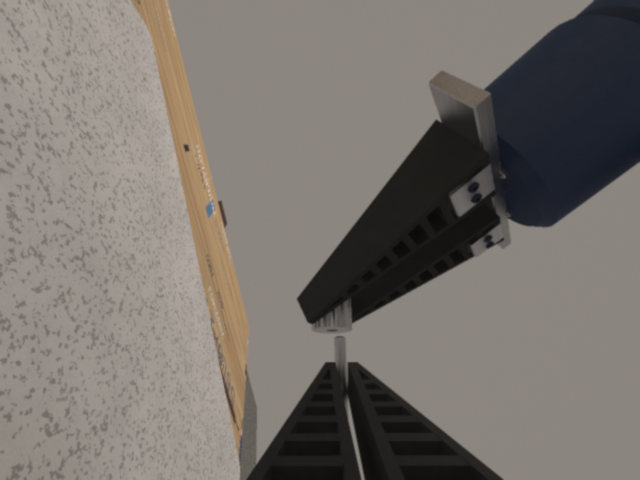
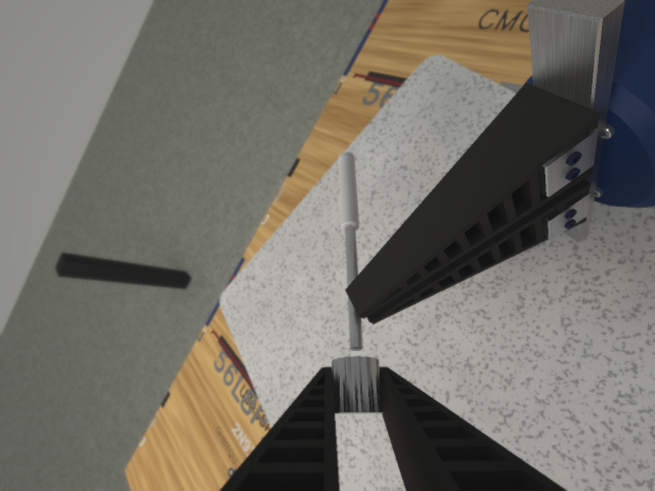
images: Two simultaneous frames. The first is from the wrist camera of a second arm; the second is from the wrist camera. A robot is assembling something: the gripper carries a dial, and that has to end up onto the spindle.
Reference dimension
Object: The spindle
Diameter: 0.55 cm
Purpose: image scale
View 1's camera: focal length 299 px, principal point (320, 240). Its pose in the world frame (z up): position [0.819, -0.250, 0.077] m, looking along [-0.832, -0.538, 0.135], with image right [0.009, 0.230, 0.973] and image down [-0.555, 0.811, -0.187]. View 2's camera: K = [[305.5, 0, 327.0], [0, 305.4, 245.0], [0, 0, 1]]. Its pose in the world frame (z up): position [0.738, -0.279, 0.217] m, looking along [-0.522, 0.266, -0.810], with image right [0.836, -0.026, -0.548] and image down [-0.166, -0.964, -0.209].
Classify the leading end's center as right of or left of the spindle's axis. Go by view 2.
Left
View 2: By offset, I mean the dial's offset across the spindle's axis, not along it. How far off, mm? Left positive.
0.8 mm
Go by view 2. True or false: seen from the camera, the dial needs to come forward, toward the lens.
True
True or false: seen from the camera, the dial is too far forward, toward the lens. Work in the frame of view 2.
False
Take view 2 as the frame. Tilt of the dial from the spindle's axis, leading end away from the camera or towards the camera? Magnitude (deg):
0 degrees
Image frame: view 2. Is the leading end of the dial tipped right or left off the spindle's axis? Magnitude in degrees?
0 degrees
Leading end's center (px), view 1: (331, 330)
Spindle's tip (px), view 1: (339, 336)
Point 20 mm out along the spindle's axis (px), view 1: (338, 295)
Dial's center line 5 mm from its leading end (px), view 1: (331, 320)
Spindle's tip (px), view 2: (356, 349)
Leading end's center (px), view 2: (355, 360)
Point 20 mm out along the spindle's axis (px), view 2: (359, 403)
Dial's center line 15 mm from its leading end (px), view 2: (357, 399)
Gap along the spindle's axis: 3.4 mm
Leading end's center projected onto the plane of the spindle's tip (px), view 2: (354, 352)
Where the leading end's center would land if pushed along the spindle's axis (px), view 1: (332, 337)
